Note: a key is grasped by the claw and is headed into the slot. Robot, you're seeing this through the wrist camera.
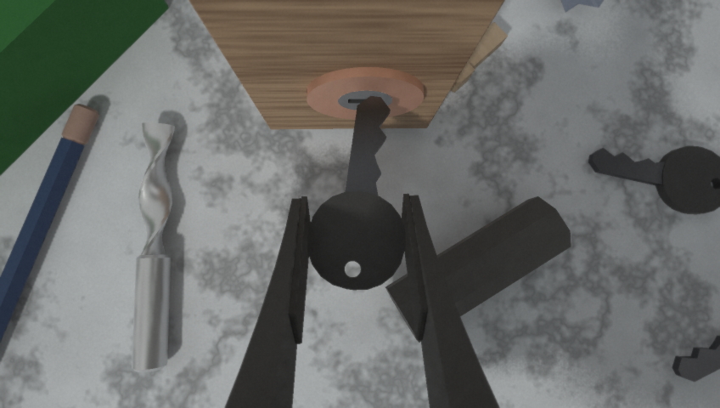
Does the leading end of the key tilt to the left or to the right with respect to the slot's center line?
right
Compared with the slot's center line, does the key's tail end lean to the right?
no
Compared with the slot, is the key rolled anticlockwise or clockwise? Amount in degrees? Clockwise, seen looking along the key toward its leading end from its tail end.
anticlockwise, 1°
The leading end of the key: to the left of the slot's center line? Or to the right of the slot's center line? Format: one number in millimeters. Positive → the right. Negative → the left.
2.8
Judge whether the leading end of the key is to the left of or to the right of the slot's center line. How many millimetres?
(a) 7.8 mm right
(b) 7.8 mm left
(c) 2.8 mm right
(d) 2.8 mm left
c
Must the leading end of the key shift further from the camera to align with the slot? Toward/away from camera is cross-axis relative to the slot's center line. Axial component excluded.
yes
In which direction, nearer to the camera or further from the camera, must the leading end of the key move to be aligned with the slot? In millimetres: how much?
further, 5.4 mm
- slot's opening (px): [365, 101]
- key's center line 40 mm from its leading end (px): [354, 254]
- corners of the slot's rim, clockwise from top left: [348, 99], [382, 98], [381, 103], [348, 103]
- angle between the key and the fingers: 40°
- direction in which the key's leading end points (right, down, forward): [0.13, -0.98, 0.12]
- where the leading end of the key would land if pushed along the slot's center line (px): [375, 93]
